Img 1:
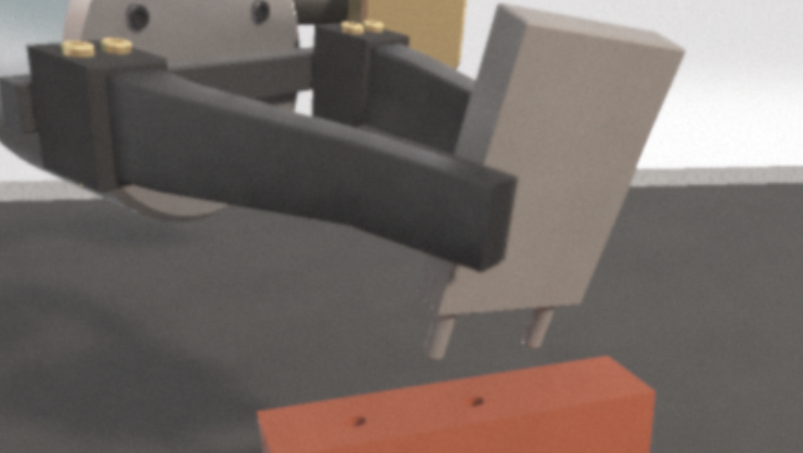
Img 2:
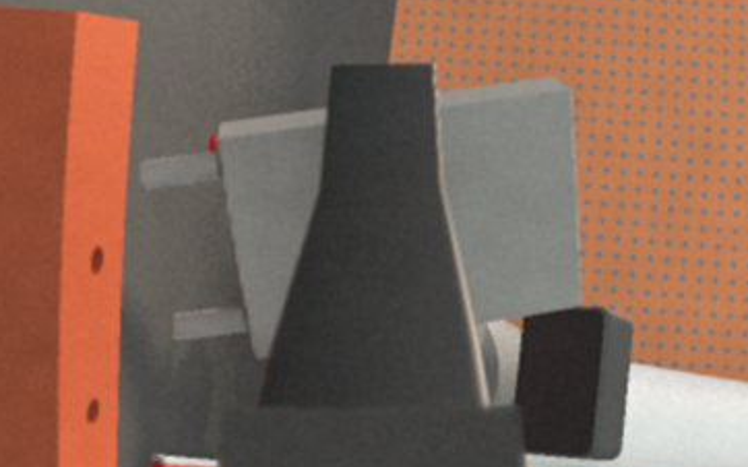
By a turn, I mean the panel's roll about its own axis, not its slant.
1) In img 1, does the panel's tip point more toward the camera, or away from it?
away
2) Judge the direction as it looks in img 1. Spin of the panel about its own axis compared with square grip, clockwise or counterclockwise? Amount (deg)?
clockwise, 22.8°
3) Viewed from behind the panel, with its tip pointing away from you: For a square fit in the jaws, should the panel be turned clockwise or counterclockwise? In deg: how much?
counterclockwise, 22.8°
